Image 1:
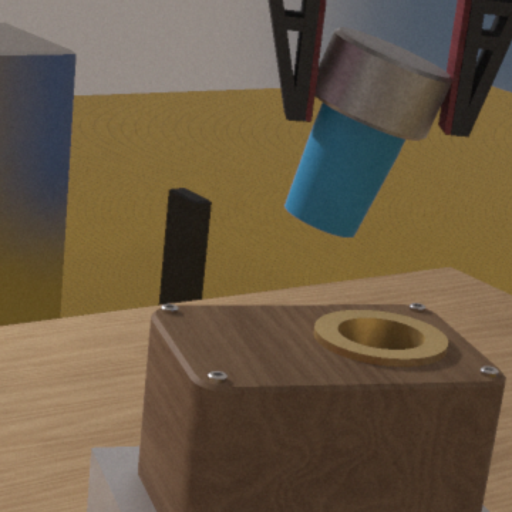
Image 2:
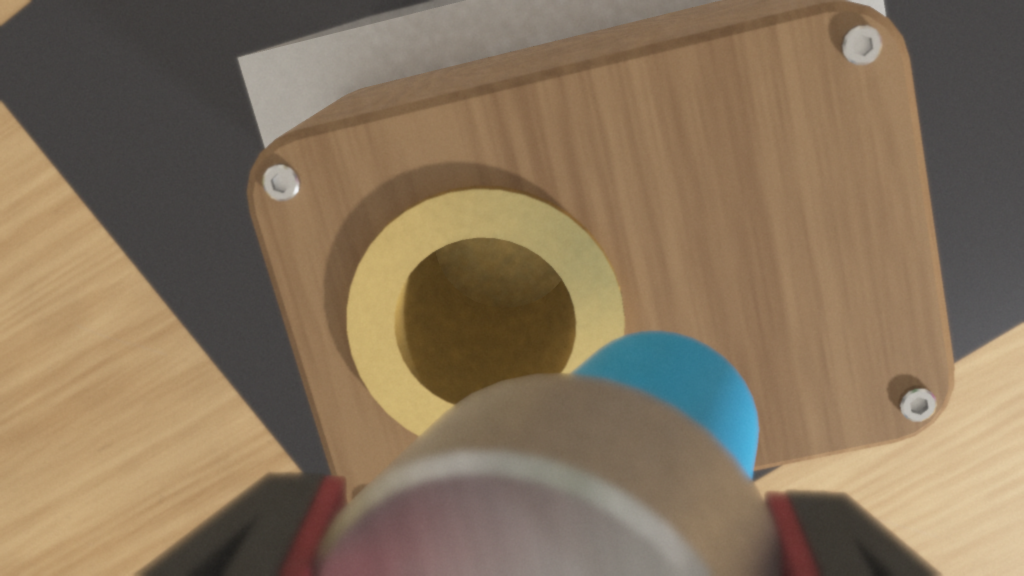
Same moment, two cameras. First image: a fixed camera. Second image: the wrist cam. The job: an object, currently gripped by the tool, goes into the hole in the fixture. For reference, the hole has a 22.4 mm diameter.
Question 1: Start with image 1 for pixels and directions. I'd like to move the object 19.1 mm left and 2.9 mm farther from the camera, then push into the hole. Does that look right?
Not yet. That move goes the wrong way. Tilt the object's tail end 16° left and 2° closer to the camera, pivoting on its tip. Shift the object 19.1 mm right and 2.9 mm farther from the camera. Then guide it straight in.
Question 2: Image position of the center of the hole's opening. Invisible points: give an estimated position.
[381, 333]
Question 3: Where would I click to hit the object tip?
[319, 220]
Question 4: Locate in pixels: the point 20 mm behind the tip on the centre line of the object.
[352, 146]
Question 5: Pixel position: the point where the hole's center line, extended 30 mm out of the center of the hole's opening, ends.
[398, 220]
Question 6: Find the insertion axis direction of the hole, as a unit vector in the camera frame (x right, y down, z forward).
[-0.10, 0.92, 0.38]
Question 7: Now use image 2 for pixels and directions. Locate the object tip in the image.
[661, 422]
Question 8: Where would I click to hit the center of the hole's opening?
[484, 326]
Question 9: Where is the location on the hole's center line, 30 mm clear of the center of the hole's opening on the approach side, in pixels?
[463, 423]
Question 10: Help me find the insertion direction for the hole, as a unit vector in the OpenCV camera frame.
[0.05, -0.28, 0.96]
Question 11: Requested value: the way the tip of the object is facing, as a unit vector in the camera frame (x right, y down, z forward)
[0.33, -0.26, 0.91]
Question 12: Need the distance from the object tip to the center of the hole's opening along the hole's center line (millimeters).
28.2
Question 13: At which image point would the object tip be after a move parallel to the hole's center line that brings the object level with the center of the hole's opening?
[643, 330]
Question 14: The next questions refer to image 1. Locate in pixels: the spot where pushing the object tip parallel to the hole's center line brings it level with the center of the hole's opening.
[306, 327]
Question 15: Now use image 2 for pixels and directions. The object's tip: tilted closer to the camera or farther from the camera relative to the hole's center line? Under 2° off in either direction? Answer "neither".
neither
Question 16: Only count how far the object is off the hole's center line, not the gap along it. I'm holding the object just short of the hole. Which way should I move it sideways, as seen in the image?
Left.
